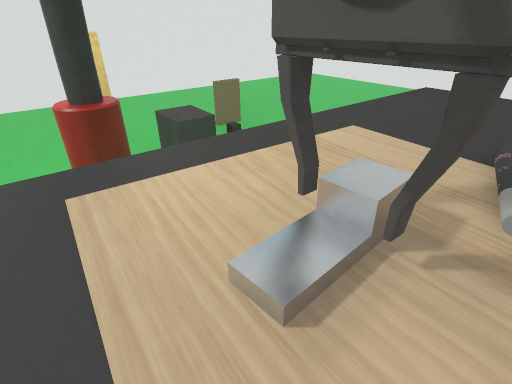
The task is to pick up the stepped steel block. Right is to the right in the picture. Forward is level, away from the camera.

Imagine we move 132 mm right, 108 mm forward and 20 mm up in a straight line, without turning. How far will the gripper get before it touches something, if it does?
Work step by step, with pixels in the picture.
Path of the gripper's tip: [345, 210] to [468, 123]
Height above the table: 20 mm to 40 mm
Nothing is in the way.
Answer: All the way
